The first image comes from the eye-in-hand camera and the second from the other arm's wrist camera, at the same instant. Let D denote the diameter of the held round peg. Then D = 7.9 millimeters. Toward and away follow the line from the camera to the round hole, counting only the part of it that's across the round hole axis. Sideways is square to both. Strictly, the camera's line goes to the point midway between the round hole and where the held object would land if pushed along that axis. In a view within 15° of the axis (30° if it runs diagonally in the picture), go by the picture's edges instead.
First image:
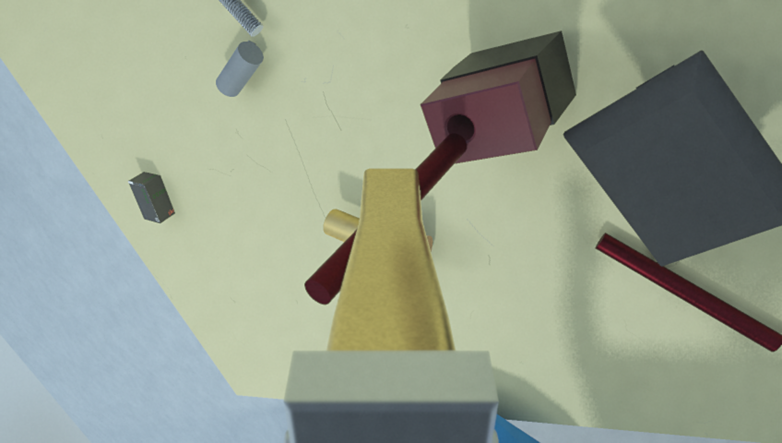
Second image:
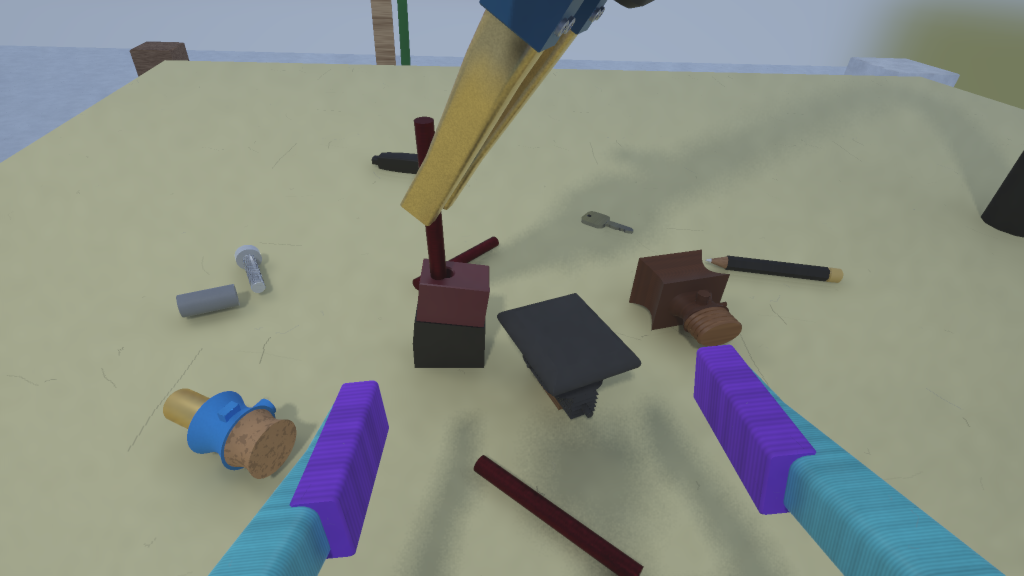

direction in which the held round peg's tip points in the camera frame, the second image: [-0.02, 0.79, 0.62]
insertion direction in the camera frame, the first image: [0.41, -0.51, 0.76]
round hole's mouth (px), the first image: (459, 128)
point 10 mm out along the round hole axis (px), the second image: (446, 254)
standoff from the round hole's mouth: 0.8 mm
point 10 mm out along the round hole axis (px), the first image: (449, 141)
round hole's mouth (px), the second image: (444, 271)

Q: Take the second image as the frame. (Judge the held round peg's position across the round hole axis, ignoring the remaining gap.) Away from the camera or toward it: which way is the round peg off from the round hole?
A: toward

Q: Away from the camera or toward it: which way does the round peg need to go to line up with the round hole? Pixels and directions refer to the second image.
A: away
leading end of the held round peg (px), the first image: (456, 144)
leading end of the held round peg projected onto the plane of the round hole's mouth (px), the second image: (438, 276)
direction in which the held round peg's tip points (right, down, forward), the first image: [0.52, -0.56, 0.65]
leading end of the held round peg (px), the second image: (438, 275)

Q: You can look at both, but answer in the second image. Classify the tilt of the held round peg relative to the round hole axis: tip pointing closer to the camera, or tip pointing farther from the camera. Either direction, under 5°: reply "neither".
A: neither

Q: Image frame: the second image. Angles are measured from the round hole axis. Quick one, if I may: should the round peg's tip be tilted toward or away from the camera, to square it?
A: Toward
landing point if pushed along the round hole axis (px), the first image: (457, 143)
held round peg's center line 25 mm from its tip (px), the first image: (419, 183)
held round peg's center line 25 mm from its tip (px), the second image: (434, 231)

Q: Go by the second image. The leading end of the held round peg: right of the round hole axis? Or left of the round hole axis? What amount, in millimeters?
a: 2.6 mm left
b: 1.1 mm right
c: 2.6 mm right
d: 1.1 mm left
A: a
